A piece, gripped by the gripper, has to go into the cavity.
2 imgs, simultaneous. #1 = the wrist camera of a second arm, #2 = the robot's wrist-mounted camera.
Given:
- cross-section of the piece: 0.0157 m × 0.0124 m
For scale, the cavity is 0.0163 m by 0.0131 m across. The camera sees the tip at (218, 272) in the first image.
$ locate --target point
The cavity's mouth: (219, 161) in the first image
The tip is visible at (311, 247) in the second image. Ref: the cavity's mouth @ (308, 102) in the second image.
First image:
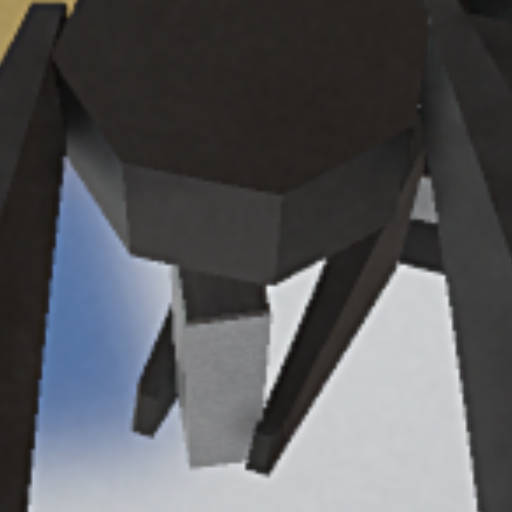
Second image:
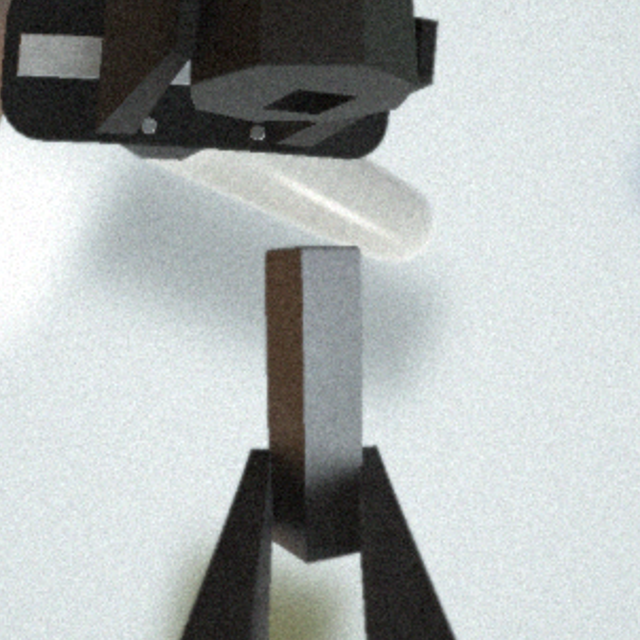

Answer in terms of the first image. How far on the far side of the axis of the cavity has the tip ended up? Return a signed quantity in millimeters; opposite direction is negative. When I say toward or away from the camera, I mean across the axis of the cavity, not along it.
0.1
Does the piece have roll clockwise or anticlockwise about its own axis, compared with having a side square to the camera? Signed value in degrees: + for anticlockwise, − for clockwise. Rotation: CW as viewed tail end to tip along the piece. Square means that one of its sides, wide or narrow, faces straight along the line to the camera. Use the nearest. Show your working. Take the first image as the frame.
Across its tip, its midline runs from (179, 277) to (257, 267)
Square to the camera, that would run from (179, 271) to (258, 272)
So it's rolled about 9° clockwise
Answer: -9
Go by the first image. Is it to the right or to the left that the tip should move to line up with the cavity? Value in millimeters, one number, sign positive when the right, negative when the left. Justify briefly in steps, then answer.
Tip at (218, 272), cavity at (219, 161)
Gap along the axis ≈ 28.5 mm
Pushed straight in, it lands at (220, 161)
Its miss has a component of 0.8 px to the right
Scale that way ≈ 8.07 px/mm
Offset = 0.8 / 8.07 = 0.1 mm
Answer: -0.1
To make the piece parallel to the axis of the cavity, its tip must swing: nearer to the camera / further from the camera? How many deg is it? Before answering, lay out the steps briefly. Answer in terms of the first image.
Tip at (218, 272)
50 mm back along its center line: (217, 408)
If it were straight, that would be at (216, 407)
The difference has a component of 0.5 px nearer to the camera
At about 4.98 px/mm, that's 0.5 / 4.98 = 0.1 mm
Its tail end leans asin(0.1 / 50) = 0° that way
Answer: 0°
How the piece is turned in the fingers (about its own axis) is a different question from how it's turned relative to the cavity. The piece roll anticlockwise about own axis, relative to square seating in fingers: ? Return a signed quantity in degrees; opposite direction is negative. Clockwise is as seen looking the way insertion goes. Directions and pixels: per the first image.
-29
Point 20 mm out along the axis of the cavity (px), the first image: (218, 242)
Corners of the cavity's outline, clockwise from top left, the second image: (260, 109), (298, 89), (359, 97), (317, 114)
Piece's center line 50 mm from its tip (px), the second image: (314, 503)
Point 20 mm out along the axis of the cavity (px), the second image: (310, 203)
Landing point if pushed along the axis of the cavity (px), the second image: (308, 102)
